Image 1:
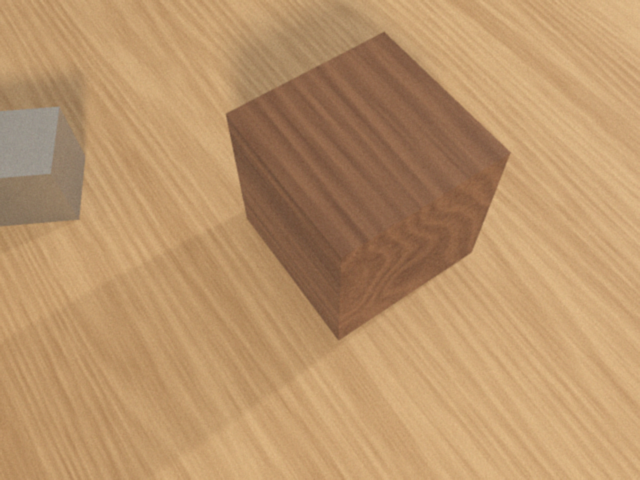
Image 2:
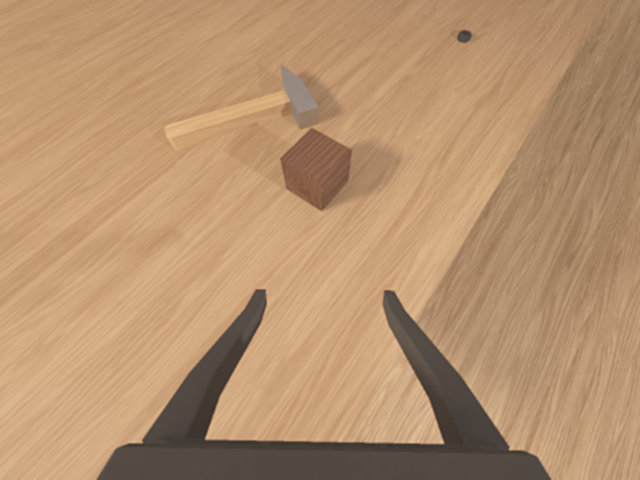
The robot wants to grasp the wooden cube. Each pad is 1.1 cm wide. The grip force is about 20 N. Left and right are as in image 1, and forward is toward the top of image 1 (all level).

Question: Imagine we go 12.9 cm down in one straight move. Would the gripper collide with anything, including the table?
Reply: Yes
